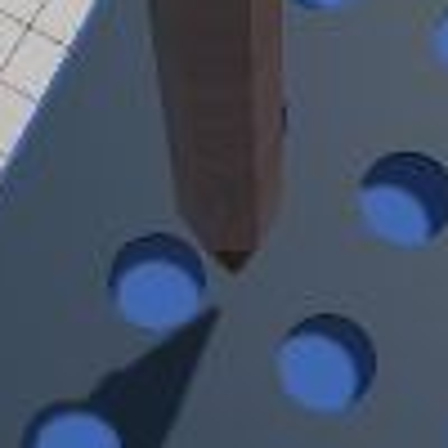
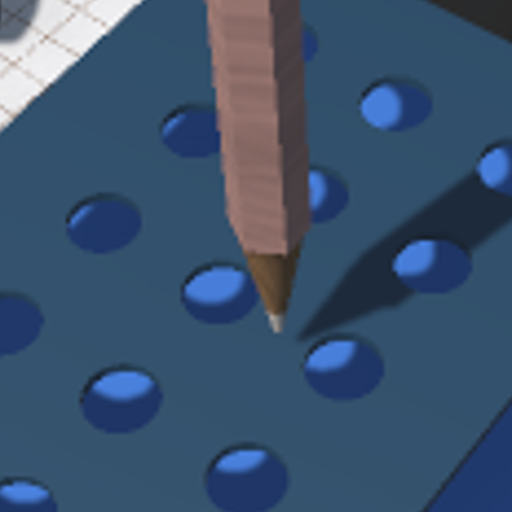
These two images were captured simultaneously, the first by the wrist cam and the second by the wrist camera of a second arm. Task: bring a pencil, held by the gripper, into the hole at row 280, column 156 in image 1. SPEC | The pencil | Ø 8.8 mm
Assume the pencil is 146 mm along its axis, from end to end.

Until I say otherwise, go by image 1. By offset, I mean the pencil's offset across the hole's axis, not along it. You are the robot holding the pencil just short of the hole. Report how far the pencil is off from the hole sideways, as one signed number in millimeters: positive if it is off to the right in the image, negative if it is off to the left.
+7.4 mm

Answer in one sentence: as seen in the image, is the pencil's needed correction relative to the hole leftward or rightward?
Its needed correction is leftward.
